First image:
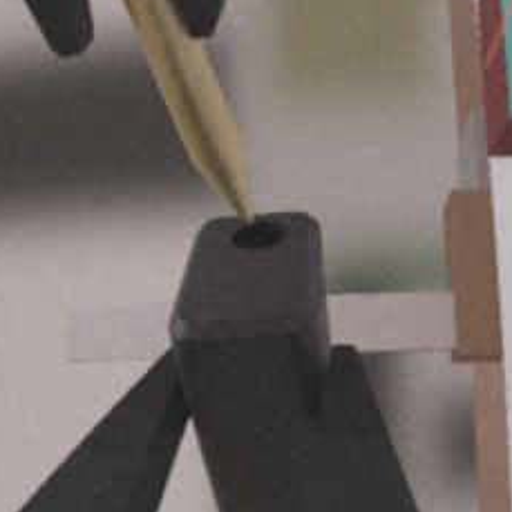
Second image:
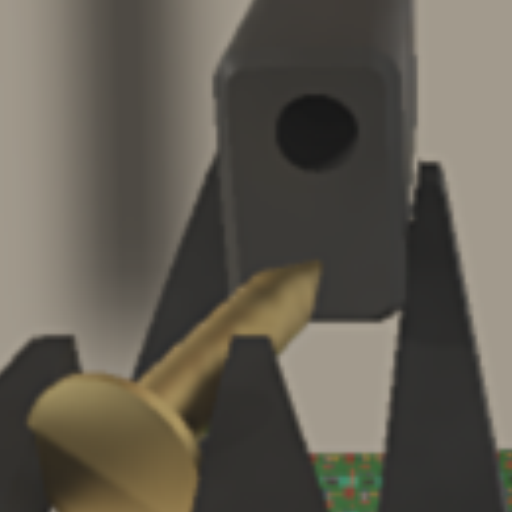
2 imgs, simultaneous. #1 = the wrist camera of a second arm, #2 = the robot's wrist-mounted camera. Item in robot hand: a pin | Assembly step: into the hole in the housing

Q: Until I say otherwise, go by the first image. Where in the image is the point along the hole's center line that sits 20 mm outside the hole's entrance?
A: (241, 74)

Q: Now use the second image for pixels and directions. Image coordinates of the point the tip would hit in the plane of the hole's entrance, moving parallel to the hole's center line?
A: (324, 231)

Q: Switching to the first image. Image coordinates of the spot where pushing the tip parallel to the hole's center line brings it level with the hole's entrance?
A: (256, 273)

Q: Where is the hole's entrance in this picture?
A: (259, 234)

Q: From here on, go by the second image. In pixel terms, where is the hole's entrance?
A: (316, 133)

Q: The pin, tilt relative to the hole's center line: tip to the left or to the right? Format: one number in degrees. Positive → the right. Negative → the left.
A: 17

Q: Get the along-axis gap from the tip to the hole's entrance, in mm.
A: 6 mm

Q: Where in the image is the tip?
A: (317, 264)

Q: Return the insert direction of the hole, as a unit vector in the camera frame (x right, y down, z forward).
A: [-0.02, -0.50, 0.87]

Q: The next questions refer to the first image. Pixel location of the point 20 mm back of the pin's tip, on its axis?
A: (173, 47)

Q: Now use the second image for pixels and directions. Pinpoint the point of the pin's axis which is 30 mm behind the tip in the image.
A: (144, 436)

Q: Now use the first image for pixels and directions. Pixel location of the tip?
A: (248, 222)

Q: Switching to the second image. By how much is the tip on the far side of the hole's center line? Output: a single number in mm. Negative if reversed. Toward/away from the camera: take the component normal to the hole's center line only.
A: 9

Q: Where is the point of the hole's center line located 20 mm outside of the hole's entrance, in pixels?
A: (290, 237)

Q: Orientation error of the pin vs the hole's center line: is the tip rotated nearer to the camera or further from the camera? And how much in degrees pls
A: Further, 1°

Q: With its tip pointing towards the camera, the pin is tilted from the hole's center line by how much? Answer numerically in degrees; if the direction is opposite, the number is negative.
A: -1

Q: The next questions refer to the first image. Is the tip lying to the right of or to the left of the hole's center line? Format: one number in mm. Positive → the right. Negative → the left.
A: -1

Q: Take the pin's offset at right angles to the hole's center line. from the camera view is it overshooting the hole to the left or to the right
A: to the left
